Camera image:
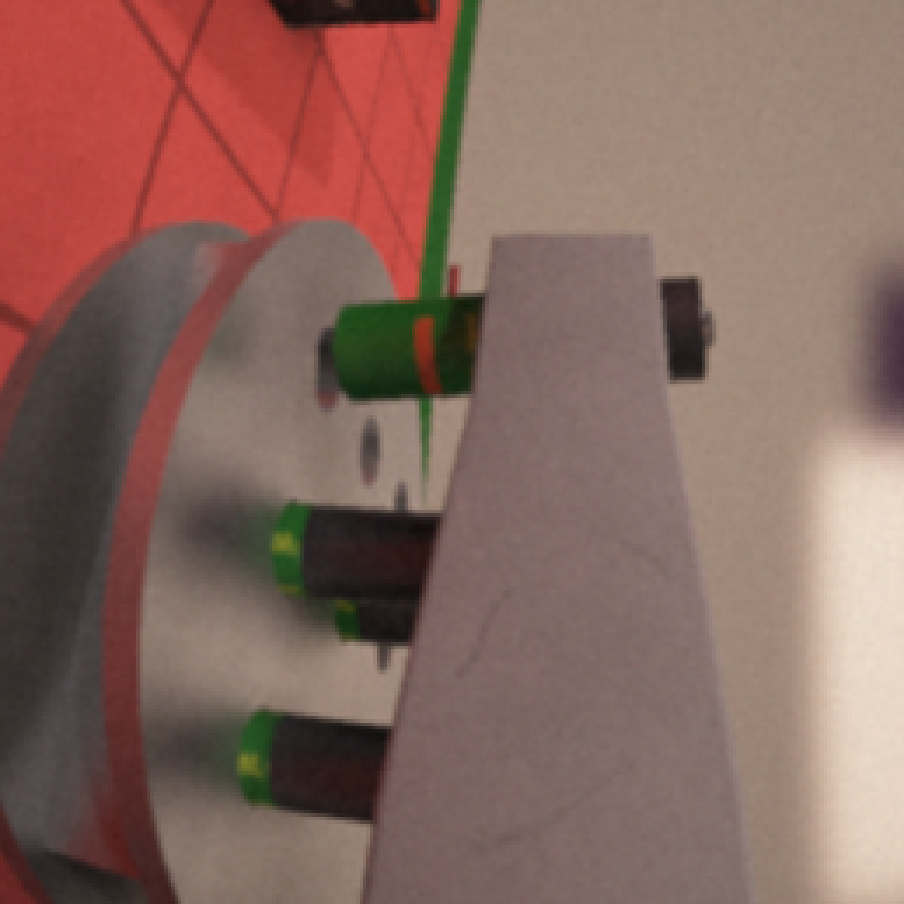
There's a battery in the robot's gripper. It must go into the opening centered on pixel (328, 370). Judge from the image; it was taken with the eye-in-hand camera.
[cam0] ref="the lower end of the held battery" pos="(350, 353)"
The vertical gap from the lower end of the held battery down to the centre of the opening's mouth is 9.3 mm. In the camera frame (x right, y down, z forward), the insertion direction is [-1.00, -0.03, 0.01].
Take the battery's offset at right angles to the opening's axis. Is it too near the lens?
Yes
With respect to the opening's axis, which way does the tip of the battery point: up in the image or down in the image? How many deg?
down, 6 deg
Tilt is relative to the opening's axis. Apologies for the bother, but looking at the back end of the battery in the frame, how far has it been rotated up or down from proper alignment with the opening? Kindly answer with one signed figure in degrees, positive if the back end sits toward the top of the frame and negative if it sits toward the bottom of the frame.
+6°
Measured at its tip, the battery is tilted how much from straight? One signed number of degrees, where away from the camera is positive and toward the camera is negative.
+4°
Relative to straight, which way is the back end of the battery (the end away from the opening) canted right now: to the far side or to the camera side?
Camera side
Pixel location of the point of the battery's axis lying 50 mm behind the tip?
(702, 328)
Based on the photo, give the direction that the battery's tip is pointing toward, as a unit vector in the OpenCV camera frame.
[-0.99, 0.07, 0.08]
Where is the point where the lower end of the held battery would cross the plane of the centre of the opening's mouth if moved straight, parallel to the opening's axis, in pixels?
(290, 351)
